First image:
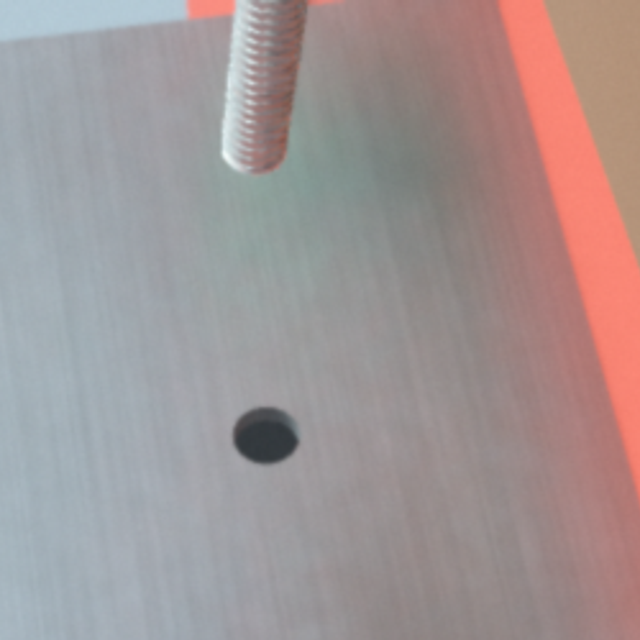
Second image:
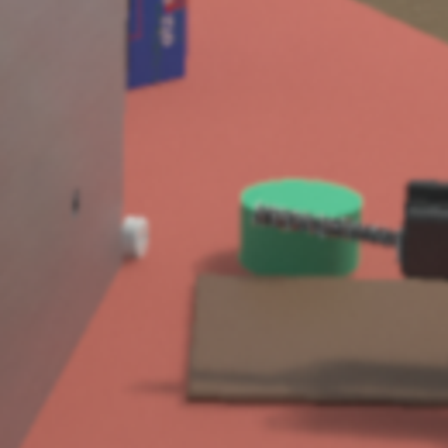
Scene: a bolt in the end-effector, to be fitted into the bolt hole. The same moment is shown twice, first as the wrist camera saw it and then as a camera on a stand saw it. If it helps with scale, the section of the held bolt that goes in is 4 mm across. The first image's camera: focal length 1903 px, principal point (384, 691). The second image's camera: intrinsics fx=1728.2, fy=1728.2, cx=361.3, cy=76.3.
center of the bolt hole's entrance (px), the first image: (266, 435)
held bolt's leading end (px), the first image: (254, 150)
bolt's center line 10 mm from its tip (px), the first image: (268, 31)
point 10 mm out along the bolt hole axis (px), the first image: (263, 356)
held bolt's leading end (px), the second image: (255, 213)
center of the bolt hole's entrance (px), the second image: (75, 203)
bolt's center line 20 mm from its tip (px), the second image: (376, 235)
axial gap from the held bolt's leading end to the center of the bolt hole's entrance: 29.2 mm
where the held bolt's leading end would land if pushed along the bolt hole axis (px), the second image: (77, 201)
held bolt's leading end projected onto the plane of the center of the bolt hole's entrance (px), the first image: (265, 418)
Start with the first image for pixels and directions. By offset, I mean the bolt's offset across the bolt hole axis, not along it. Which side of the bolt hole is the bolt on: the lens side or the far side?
the far side
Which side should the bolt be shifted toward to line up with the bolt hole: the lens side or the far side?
the lens side
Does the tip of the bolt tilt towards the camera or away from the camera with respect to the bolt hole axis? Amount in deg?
away, 1.3°
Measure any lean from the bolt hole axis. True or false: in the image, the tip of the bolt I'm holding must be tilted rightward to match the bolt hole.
True
